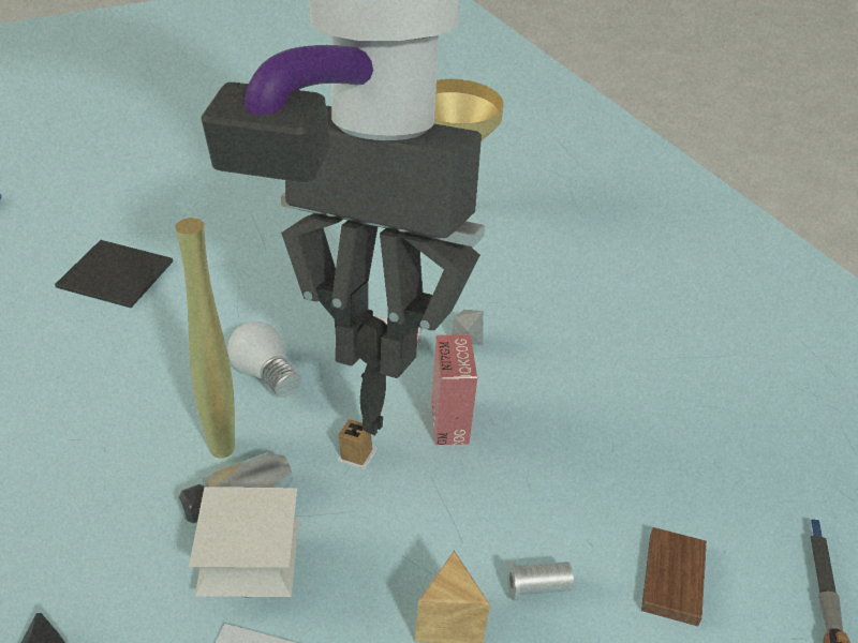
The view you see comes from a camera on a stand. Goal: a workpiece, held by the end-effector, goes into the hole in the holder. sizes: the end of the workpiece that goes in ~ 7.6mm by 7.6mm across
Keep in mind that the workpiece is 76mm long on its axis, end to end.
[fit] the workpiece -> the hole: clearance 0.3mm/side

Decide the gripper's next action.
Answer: Tilt the workpiece's rear end 4° to the left and 5° further from the camera, pivoting on its leading end. Twist it 9° anticlockwise, as seen from its rear end. Move the workpiece 9.6 mm to the left and 3.0 mm further from the camera. Then guide it straight in.
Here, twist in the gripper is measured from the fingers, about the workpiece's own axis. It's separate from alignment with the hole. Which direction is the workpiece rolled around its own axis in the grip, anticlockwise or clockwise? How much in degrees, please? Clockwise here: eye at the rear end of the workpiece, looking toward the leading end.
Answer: Clockwise, 9°
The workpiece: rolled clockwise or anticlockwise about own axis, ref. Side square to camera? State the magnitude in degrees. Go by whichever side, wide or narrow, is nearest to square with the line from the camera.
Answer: Clockwise, 34°
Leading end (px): (372, 428)
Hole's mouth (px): (354, 430)
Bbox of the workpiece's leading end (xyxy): [363, 420, 382, 436]
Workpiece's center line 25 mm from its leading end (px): (373, 396)
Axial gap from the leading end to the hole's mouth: 2.7 mm
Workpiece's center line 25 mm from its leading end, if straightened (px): (369, 393)
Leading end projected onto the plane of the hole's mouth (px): (373, 432)
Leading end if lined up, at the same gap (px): (353, 426)
